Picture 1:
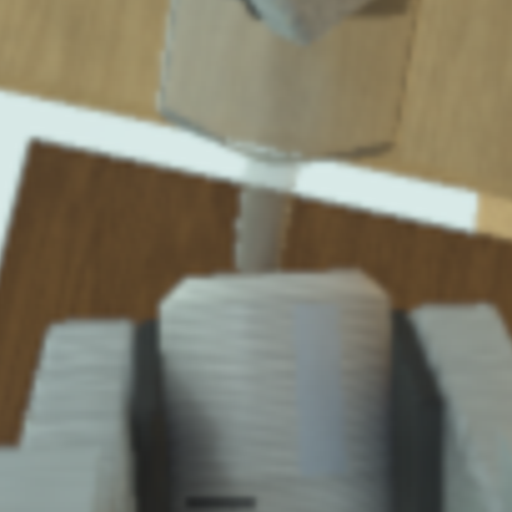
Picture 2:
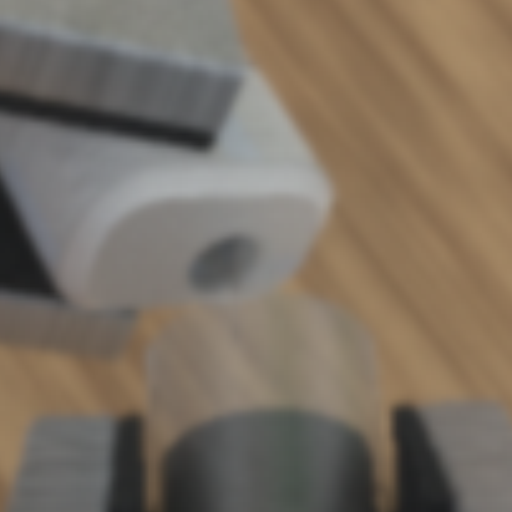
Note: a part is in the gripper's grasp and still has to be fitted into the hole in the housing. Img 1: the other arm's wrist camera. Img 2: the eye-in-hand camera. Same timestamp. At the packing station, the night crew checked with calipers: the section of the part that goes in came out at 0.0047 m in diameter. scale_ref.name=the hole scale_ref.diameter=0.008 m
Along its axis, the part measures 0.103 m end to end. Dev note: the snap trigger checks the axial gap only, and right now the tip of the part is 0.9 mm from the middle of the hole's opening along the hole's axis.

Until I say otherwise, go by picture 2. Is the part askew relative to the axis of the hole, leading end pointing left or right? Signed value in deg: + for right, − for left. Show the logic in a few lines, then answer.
Leading end at (254, 247)
20 mm back along its center line: (264, 423)
If it were straight, that would be at (346, 402)
The difference has a component of 81.3 px left
At about 11.16 px/mm, that's 81.3 / 11.16 = 7.3 mm
Its tail end leans asin(7.3 / 20) = 21° that way, so its leading end points right
Answer: 21

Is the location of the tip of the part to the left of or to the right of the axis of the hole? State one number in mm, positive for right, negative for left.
3.3
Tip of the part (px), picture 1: (256, 269)
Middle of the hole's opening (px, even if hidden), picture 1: (292, 277)
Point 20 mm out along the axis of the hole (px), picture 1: (282, 48)
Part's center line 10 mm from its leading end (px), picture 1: (272, 160)
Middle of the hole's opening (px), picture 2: (224, 265)
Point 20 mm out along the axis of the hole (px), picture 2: (314, 420)
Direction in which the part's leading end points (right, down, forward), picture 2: [-0.04, -0.82, 0.57]
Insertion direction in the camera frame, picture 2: [-0.41, -0.73, 0.54]
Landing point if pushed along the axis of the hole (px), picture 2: (250, 241)
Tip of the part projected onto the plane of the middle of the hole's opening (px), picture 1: (256, 279)

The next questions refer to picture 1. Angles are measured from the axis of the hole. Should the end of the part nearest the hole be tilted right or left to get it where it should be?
right

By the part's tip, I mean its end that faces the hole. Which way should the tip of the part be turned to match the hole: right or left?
Right

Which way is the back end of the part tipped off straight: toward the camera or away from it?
The back end is tipped toward the camera.

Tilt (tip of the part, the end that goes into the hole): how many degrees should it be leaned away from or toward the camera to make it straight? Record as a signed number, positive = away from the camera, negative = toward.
-19°

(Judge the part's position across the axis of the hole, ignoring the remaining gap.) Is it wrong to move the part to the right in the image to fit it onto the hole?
No
